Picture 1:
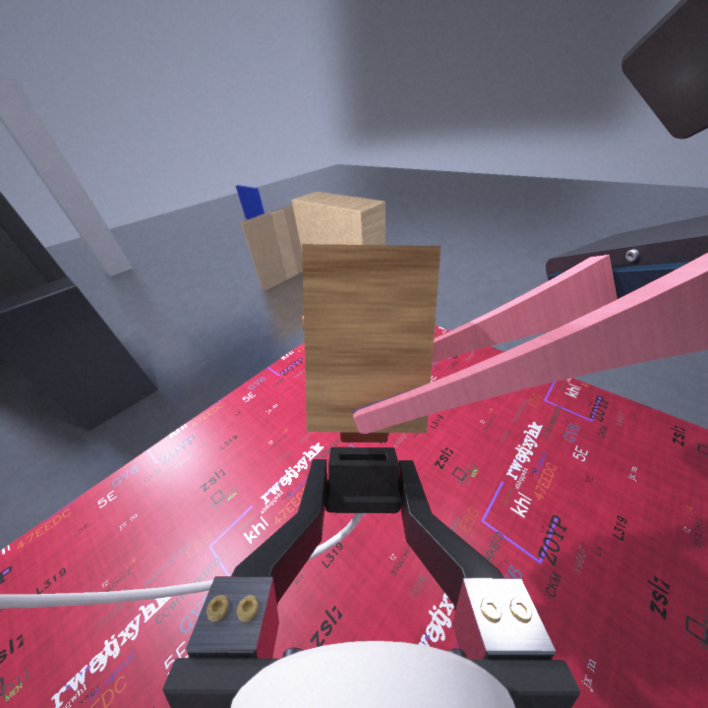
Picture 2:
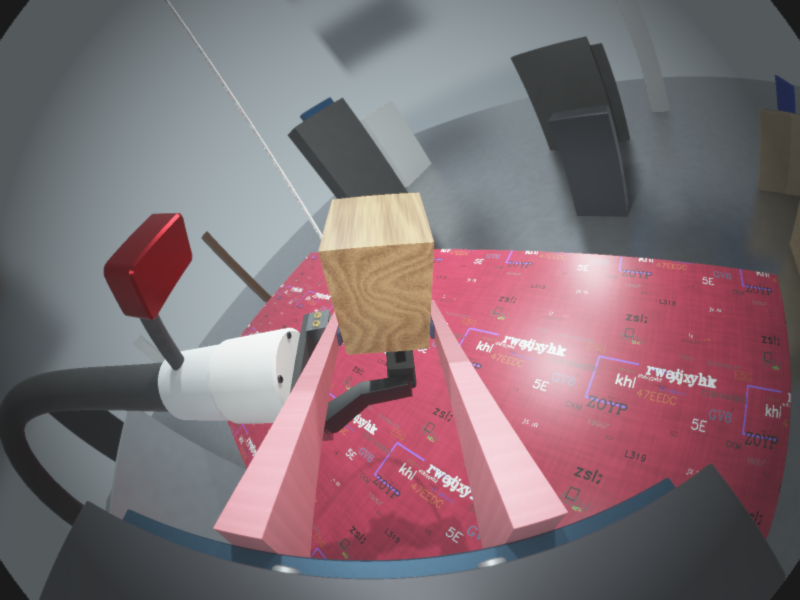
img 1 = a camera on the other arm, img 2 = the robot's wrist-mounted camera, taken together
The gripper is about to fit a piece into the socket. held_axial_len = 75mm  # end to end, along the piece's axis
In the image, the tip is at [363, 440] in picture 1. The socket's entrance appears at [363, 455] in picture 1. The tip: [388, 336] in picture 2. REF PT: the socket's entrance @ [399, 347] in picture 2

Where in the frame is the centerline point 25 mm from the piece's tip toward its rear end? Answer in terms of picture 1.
[365, 383]
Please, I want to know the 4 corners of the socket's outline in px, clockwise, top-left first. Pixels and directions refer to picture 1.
[340, 452], [385, 452], [387, 459], [339, 459]
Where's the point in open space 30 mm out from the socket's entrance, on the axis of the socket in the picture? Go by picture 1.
[364, 392]
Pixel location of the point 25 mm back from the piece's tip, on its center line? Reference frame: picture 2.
[384, 305]
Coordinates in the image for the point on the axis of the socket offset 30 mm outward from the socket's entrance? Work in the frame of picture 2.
[396, 313]
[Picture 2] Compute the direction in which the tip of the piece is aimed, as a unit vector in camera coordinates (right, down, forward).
[0.04, 0.71, 0.70]
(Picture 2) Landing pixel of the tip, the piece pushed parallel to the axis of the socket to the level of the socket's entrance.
[389, 347]
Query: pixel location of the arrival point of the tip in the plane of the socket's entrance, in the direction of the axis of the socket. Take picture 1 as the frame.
[363, 463]
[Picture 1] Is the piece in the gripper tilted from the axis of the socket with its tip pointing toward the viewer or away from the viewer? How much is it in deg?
0°
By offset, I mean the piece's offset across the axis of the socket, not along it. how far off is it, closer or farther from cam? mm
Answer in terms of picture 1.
closer, 5.9 mm
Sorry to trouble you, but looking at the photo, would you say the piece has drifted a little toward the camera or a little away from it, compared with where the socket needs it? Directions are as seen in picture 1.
toward
